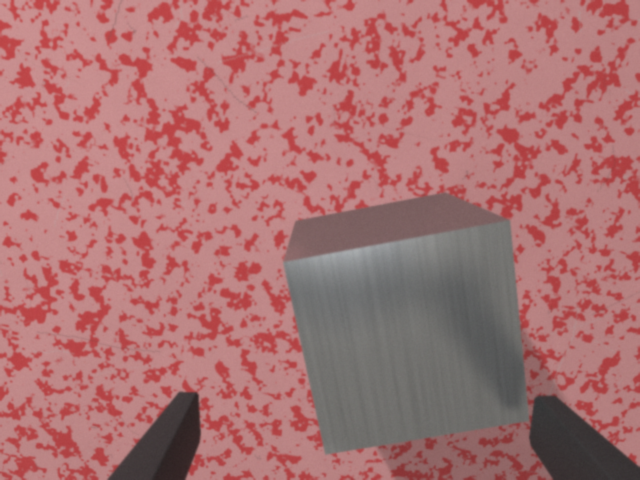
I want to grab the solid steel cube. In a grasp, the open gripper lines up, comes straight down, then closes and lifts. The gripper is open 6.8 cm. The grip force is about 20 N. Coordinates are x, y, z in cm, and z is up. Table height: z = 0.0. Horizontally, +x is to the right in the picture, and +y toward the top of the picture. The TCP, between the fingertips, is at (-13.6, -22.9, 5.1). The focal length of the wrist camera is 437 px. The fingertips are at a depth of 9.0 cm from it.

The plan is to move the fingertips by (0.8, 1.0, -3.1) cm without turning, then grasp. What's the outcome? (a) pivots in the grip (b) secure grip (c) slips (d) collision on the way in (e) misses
b
